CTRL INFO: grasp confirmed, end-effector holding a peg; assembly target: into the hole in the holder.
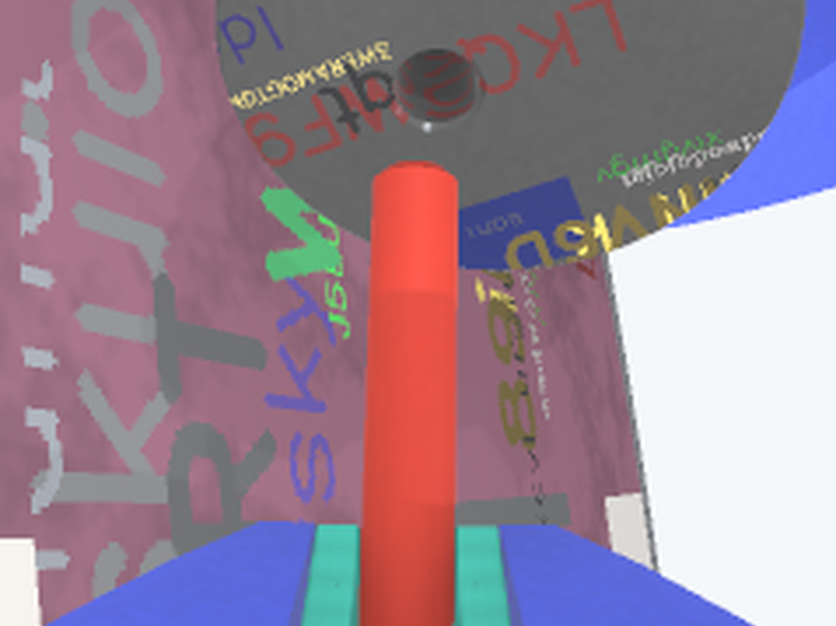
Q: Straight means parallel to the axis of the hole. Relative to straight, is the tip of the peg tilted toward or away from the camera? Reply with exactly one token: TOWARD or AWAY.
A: TOWARD

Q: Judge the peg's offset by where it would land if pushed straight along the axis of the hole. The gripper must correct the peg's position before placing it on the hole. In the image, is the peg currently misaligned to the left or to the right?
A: To the left

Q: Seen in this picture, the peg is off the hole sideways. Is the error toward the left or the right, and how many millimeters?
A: Toward the left, 1.3 mm

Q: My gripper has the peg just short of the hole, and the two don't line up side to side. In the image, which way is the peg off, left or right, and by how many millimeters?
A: Left, 1.3 mm

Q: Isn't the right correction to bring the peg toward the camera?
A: Yes
